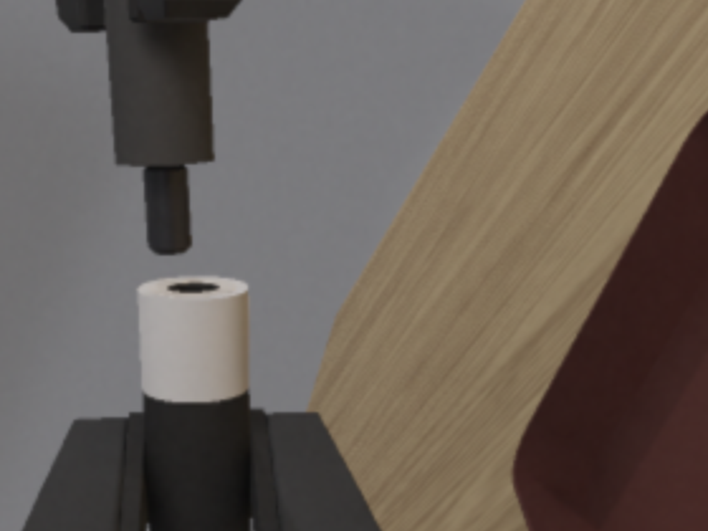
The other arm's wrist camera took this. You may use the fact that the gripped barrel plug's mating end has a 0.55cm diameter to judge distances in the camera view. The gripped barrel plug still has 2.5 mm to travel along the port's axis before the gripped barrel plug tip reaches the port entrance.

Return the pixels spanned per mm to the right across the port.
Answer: 8.6
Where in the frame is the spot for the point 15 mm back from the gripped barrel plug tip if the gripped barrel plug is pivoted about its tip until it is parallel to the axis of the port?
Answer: (165, 128)
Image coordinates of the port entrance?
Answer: (193, 287)
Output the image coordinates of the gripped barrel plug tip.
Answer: (170, 252)
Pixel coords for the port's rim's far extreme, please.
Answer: (192, 282)
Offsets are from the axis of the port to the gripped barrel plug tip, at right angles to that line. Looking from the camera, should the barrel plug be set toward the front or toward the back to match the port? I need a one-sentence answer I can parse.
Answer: It should be set toward the front.
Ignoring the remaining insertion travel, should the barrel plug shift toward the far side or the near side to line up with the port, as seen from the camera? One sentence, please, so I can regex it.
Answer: It should shift toward the near side.
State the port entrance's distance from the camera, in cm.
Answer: 12.9 cm
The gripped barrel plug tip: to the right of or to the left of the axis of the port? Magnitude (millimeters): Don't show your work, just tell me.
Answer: Left, 3 mm
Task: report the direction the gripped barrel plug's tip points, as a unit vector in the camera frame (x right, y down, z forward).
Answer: [0.03, 0.96, 0.28]
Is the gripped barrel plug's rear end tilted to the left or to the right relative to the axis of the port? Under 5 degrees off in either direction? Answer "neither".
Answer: neither
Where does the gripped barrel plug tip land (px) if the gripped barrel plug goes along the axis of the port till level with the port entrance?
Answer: (170, 272)
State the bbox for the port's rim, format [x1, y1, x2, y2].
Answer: [166, 282, 219, 293]
